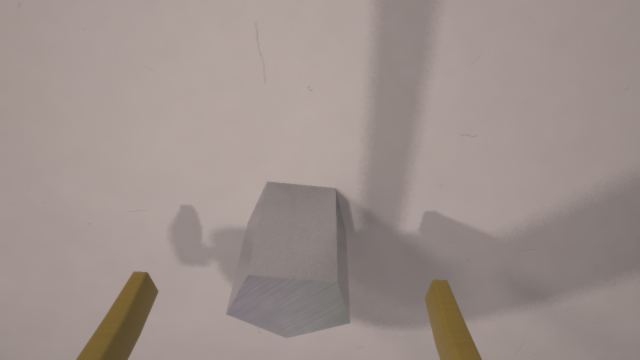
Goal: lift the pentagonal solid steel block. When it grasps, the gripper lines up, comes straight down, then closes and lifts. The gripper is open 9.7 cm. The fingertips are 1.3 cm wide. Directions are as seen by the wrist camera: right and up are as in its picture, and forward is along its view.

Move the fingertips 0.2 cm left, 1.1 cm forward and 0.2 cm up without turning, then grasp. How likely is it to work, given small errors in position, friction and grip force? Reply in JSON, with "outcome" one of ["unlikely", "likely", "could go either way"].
{"outcome": "likely"}

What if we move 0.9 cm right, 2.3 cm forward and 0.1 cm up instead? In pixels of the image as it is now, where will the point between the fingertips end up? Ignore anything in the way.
(317, 267)

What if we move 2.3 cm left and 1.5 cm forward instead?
(237, 274)
